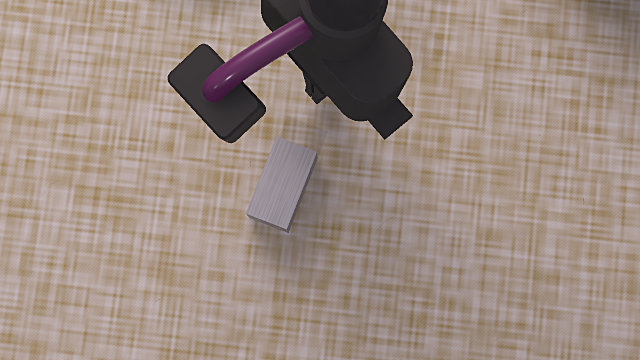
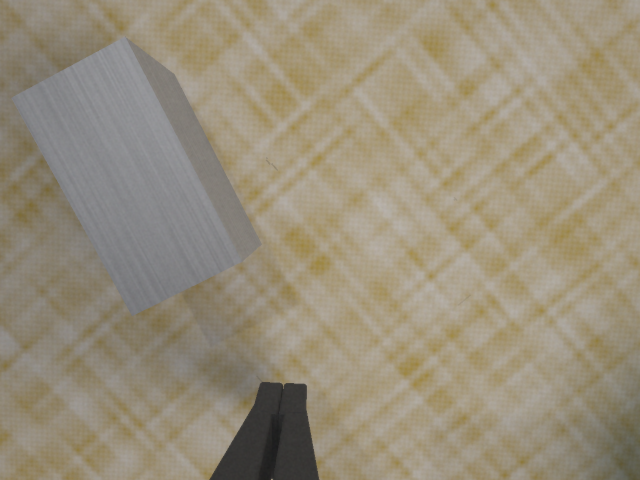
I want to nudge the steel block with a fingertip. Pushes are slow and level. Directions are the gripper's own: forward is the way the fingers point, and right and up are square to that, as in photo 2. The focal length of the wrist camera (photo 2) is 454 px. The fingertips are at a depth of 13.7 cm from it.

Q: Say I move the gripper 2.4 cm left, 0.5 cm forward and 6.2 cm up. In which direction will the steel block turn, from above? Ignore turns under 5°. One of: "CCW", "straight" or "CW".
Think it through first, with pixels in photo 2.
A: The push goes from (282, 413) to (206, 205).
In photo 2, it goes mostly up.
The center of mass is at (155, 182). Projected to the push's height, it's at (160, 182).
The push's line passes right of the center of mass.
Pushing up, right of the center of mass, turns it counterclockwise.
Answer: CCW

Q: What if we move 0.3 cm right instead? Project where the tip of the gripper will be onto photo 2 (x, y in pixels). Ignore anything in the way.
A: (291, 413)
